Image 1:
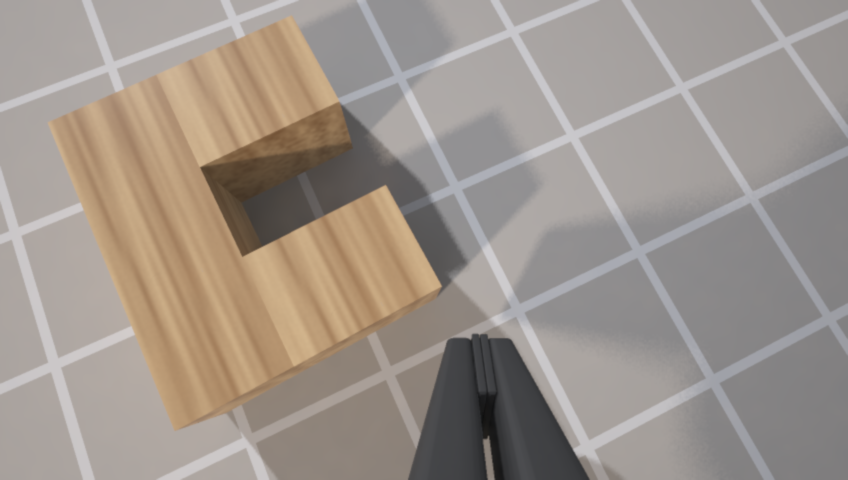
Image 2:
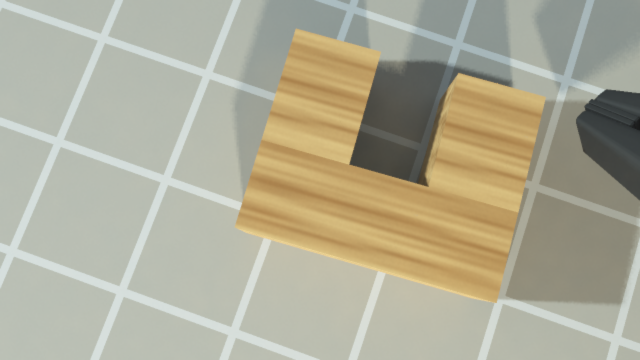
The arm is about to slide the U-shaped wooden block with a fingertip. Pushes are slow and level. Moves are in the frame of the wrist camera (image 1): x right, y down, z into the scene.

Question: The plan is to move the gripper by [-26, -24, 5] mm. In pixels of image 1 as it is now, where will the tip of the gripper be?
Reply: [360, 246]

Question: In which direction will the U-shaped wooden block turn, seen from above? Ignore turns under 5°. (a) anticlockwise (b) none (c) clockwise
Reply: a

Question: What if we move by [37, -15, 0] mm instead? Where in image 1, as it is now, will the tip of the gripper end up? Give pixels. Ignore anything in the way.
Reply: [643, 291]

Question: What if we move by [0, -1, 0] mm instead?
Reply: [476, 354]

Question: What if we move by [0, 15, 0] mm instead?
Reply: [476, 423]

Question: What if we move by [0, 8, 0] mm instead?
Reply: [476, 391]
